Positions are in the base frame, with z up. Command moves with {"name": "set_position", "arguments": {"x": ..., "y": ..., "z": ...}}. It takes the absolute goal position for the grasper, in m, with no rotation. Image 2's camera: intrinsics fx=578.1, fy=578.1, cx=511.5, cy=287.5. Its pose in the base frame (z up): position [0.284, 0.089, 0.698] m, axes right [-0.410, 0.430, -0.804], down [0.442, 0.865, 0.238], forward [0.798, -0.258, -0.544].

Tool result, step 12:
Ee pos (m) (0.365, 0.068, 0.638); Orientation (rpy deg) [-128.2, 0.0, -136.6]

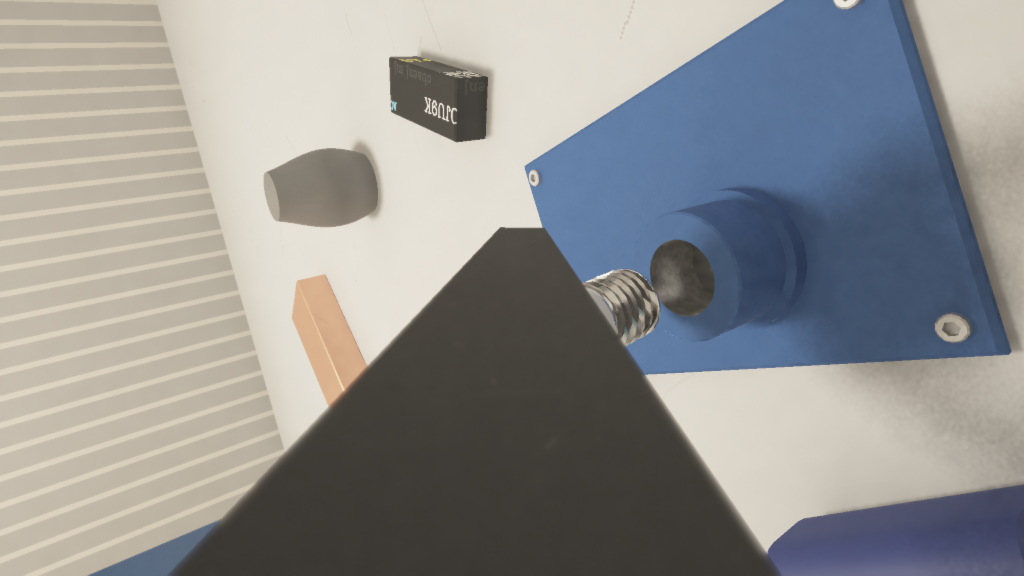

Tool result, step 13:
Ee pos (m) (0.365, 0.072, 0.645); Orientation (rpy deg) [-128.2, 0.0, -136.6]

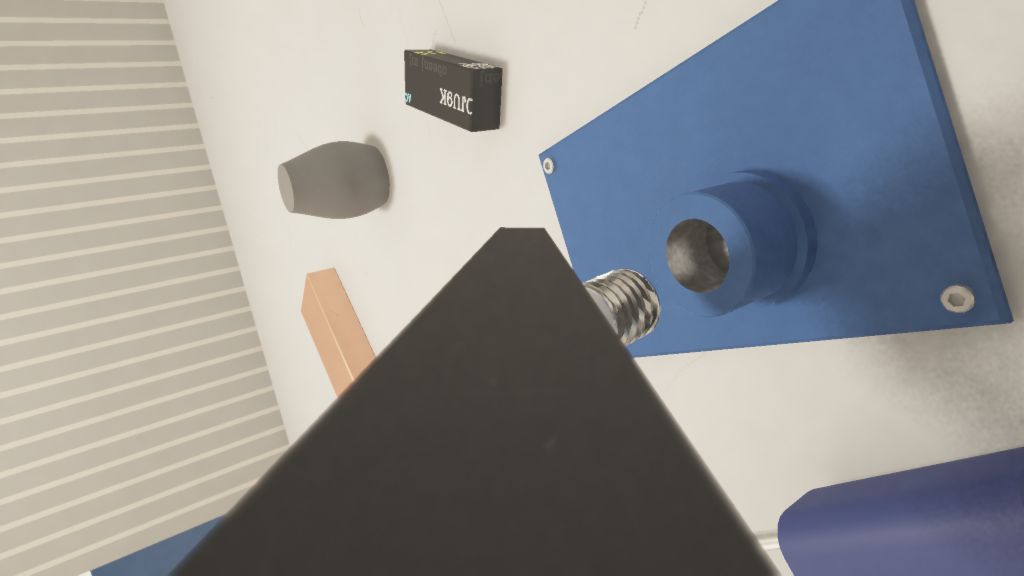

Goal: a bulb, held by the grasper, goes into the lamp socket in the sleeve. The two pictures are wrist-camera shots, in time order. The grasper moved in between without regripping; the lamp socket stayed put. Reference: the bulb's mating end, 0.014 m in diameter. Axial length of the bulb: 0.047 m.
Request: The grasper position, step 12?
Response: (0.365, 0.068, 0.638)

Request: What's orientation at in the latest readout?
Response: [-128.2, 0.0, -136.6]
